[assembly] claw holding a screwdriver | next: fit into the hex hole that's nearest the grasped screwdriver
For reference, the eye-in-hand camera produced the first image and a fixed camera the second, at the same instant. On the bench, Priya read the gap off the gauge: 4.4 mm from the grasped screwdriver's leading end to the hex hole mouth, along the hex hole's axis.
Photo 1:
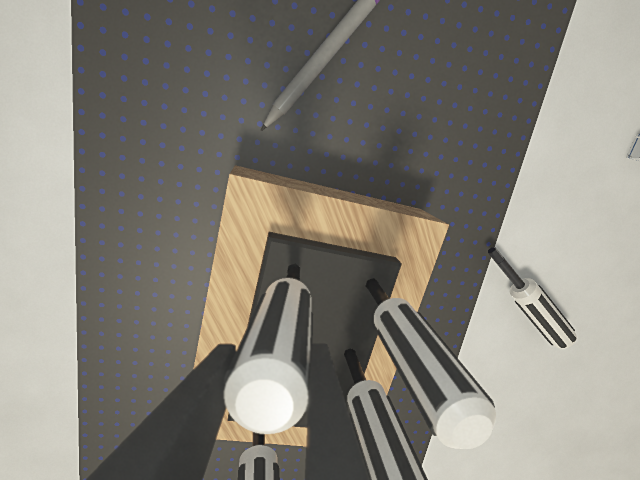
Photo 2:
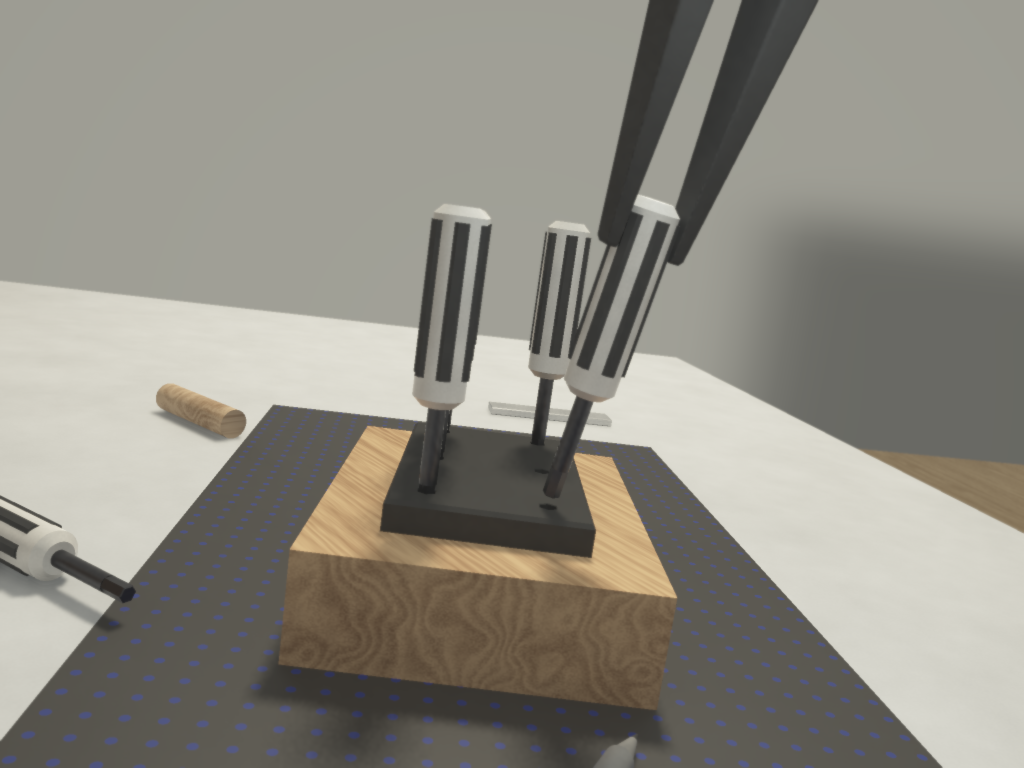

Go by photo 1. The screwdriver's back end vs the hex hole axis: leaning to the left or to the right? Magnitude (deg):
left, 7°
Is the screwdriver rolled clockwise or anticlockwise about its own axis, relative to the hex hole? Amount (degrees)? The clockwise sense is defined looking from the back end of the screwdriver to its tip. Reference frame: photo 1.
anticlockwise, 14°
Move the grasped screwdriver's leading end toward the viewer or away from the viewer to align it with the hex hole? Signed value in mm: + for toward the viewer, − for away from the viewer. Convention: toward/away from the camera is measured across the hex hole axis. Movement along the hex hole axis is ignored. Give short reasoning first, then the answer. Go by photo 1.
Photo 1: tip at [294, 272], hex hole at [293, 270]
Photo 2: tip at [550, 494], hex hole at [548, 506]
Let g be the gap along the axis, d the offset away from photo 1's camera, and s the offset to the right in photo 1
s ≈ 0.1 mm
In photo 1 it looks 1.1 mm out along the axis: 0.39 g + 0.92 d = 1.1
In photo 2 it looks 4.0 mm out along the axis: 0.95 g + 0.27 d - 0.16 s = 4.0
Solving: g = 4.4 mm, d = -0.7 mm
Answer: -0.7
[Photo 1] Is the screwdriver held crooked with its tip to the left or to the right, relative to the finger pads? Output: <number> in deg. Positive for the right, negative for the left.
0
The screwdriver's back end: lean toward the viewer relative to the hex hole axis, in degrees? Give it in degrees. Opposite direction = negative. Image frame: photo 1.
+9
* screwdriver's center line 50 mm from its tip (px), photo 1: [285, 310]
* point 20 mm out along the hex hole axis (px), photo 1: [297, 287]
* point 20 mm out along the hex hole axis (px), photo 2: [556, 449]
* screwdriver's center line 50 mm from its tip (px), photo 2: [599, 358]
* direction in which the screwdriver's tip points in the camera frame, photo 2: [-0.30, 0.92, 0.26]
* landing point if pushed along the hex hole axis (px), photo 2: [548, 507]
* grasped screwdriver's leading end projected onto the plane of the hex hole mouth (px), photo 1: [293, 269]
